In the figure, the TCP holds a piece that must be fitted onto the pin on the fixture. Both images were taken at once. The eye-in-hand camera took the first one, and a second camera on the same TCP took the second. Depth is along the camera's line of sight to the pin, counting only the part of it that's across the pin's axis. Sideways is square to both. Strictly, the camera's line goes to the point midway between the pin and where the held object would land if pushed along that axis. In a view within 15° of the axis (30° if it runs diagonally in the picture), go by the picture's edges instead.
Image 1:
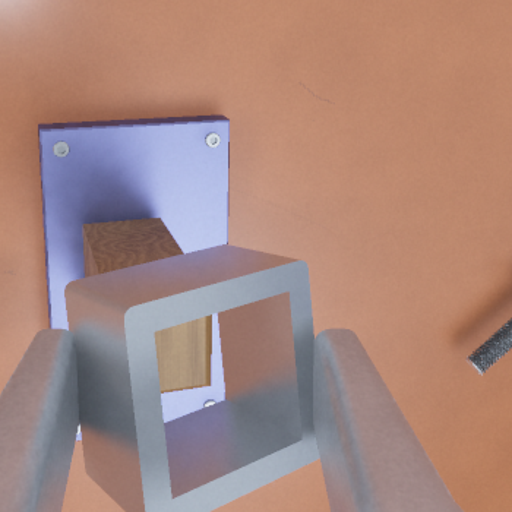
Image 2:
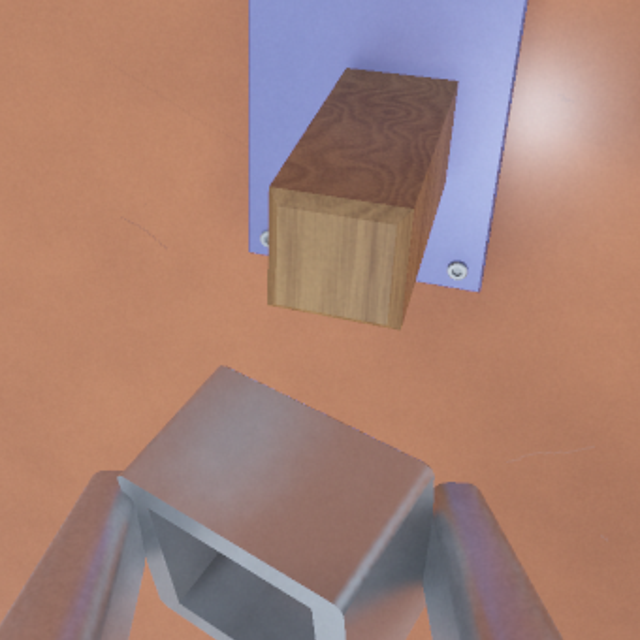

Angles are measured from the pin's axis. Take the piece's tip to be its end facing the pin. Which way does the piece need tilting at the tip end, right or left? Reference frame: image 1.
Right
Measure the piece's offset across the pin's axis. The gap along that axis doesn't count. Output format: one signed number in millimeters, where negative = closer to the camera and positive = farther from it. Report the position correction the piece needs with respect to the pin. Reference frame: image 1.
17.9
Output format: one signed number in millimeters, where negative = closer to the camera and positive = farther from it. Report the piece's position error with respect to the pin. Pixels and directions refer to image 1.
-17.9
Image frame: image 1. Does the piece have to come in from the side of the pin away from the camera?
No
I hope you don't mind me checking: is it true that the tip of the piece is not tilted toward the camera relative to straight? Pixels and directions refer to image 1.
Yes
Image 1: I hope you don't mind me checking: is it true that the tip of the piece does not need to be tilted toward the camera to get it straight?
No
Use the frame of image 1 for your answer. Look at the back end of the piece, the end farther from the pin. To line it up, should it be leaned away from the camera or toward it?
Away
